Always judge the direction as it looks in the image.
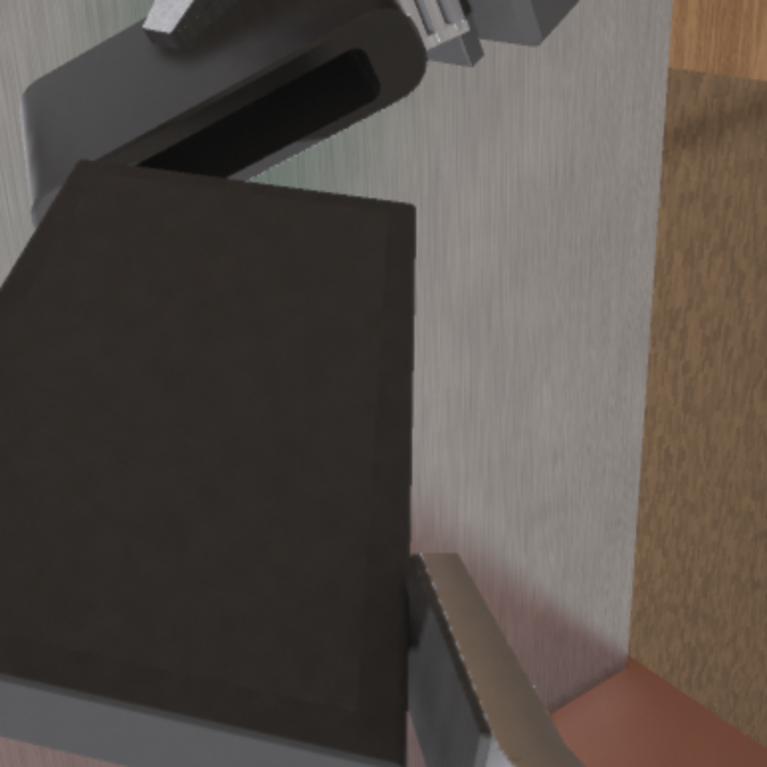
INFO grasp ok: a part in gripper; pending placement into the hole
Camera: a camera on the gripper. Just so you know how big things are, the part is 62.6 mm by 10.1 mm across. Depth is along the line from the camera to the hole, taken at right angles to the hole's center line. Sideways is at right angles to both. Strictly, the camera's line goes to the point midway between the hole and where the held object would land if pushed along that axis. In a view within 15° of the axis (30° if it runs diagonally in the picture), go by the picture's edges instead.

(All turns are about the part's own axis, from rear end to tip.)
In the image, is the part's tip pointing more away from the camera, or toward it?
Away
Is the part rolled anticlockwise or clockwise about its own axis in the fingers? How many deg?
Clockwise, 1 deg
